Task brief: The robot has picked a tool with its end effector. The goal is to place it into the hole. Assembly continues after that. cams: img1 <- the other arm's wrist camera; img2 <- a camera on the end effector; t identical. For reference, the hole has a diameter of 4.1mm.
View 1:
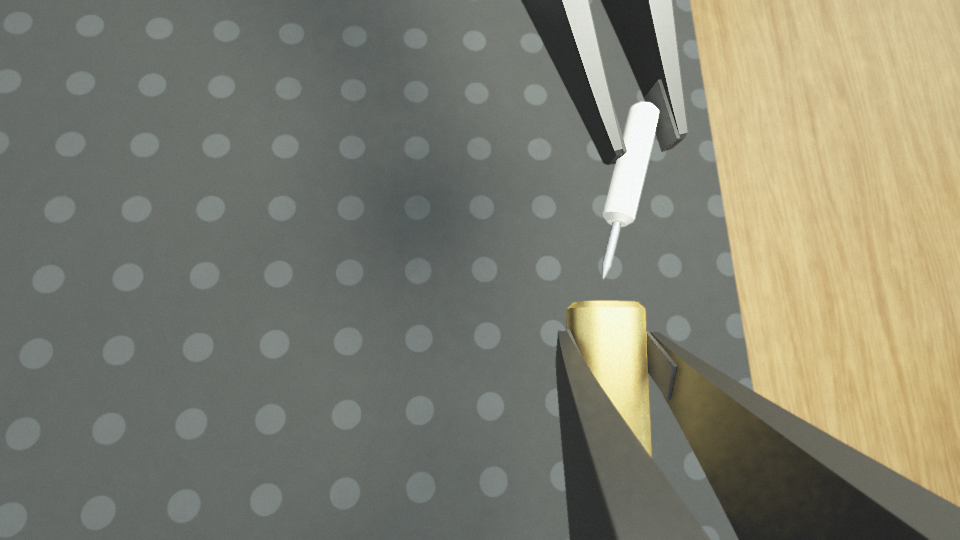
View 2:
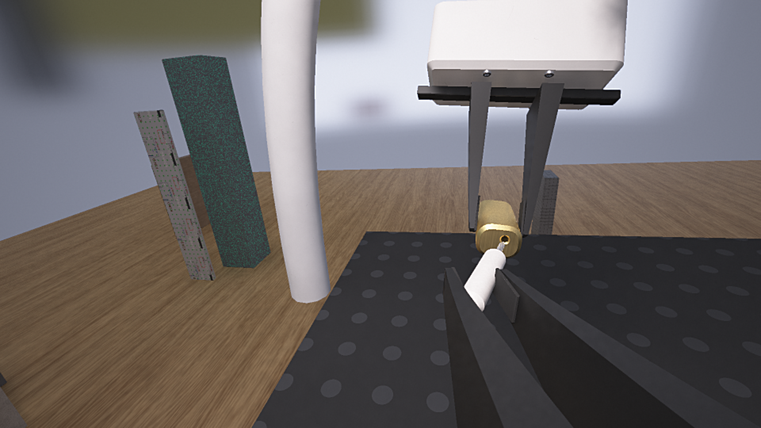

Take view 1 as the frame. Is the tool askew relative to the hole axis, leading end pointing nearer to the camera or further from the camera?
Nearer

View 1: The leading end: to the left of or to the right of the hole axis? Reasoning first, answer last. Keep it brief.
Leading end at [603, 278], hole at [597, 302]
Gap along the axis ≈ 7.8 mm
Pushed straight in, it lands at [603, 301]
Its miss has a component of 6.2 px to the right
Scale that way ≈ 3.12 px/mm
Offset = 6.2 / 3.12 = 2.0 mm
=> Right

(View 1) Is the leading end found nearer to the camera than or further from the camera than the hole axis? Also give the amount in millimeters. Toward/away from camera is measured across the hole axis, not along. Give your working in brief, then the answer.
View 1: leading end at [603, 278], hole at [597, 302]
View 2: leading end at [503, 241], hole at [504, 239]
Let g be the gap along the axis, d the offset away from view 1's camera, and s the offset to the right in view 1
s ≈ 2.0 mm
In view 1 it looks 7.9 mm out along the axis: 1.0 g - 0.07 d = 7.9
In view 2 it looks 1.1 mm out along the axis: 0.41 g + 0.74 d - 0.54 s = 1.1
Solving: g = 7.8 mm, d = -1.4 mm
=> Nearer, 1.4 mm

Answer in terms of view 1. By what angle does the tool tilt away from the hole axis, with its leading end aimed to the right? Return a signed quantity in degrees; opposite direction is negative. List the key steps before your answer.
Leading end at [603, 278]
50 mm back along its center line: [636, 144]
If it were straight, that would be at [598, 137]
The difference has a component of 38.0 px to the right
At about 3.0 px/mm, that's 38.0 / 3.0 = 12.7 mm
Its rear end leans asin(12.7 / 50) = 15° that way, so its leading end points to the left
=> -15
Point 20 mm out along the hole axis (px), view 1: [596, 243]
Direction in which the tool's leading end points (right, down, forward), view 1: [-0.28, 0.95, -0.16]
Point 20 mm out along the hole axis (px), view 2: [508, 255]
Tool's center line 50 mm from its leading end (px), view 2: [479, 286]
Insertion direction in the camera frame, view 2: [0.25, -0.33, 0.91]
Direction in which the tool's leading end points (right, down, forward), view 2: [0.50, -0.30, 0.81]
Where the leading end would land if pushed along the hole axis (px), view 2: [502, 236]
